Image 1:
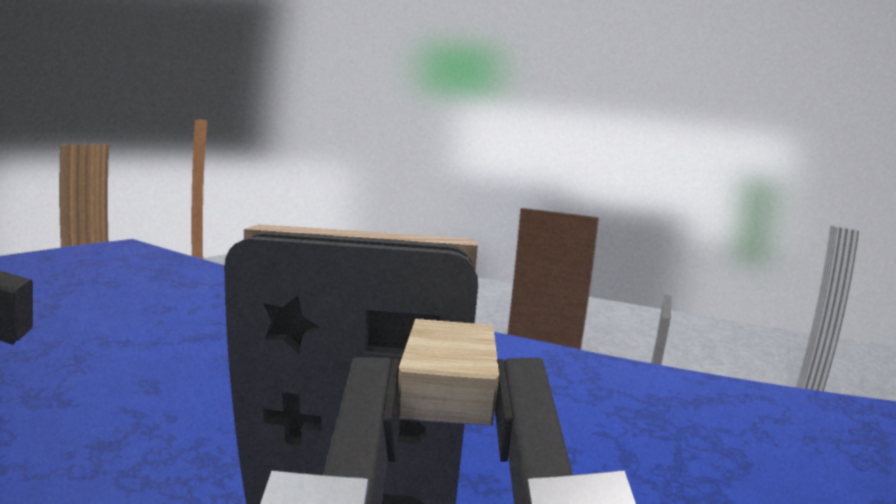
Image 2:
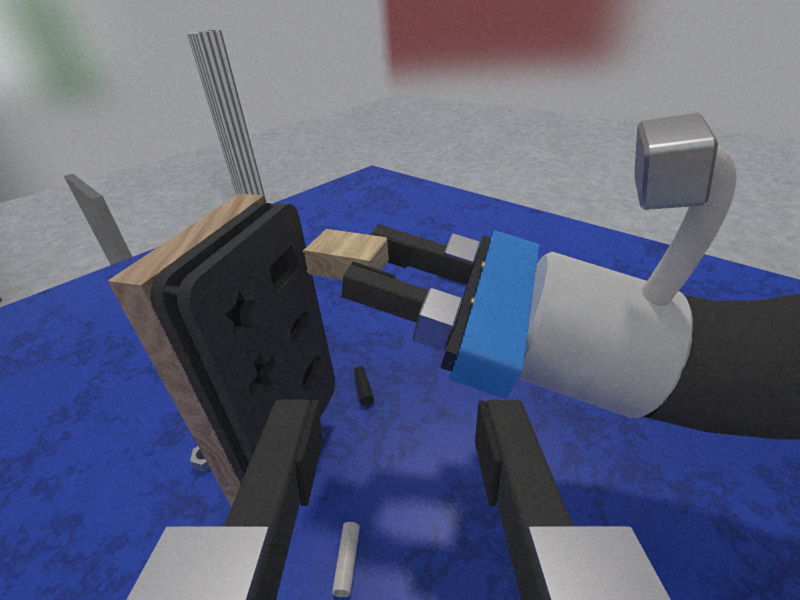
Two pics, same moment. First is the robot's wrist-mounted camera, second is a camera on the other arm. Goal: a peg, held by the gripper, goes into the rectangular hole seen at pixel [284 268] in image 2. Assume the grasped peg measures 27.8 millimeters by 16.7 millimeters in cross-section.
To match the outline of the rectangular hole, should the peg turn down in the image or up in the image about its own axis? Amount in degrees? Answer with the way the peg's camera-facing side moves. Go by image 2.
1° up
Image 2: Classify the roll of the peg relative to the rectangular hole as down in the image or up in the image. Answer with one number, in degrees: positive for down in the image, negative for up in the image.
1
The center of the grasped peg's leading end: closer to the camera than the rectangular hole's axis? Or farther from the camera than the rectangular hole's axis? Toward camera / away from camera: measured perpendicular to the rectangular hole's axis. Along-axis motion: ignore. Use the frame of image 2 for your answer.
farther
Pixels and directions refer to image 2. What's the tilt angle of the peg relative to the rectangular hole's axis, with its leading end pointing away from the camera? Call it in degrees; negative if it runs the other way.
2
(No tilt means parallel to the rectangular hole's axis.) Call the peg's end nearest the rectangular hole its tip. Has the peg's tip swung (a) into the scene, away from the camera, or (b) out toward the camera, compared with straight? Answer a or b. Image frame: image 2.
a
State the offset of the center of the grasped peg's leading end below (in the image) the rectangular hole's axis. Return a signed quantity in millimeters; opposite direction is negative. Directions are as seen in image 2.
-12.7
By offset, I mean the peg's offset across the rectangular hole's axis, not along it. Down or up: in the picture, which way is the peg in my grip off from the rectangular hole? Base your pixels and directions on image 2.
up
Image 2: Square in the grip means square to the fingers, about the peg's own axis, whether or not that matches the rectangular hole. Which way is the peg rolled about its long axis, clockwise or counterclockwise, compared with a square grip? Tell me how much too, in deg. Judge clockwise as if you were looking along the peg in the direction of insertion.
4° clockwise
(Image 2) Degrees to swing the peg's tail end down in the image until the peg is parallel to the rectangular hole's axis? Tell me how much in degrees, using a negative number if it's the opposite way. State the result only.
-3
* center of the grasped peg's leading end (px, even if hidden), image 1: [452, 342]
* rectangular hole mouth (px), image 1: [401, 334]
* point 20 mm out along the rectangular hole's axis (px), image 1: [397, 353]
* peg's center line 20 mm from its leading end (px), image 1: [450, 365]
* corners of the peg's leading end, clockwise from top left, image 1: [418, 320], [490, 326], [486, 363], [416, 358]
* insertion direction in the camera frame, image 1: [-0.02, -0.17, 0.99]
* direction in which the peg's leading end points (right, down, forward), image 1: [0.05, -0.19, 0.98]
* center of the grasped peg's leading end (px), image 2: [316, 250]
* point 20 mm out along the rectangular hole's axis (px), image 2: [314, 271]
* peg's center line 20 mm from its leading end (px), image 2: [344, 255]
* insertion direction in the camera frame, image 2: [-0.95, -0.11, 0.28]
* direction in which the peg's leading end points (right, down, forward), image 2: [-0.93, -0.17, 0.31]
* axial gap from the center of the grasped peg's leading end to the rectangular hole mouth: 12.2 mm
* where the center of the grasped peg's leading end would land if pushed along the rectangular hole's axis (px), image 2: [298, 249]
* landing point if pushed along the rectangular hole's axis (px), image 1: [451, 331]
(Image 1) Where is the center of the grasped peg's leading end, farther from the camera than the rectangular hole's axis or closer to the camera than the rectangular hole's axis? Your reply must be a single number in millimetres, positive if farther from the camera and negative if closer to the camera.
-2.6
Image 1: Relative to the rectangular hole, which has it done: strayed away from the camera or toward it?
toward
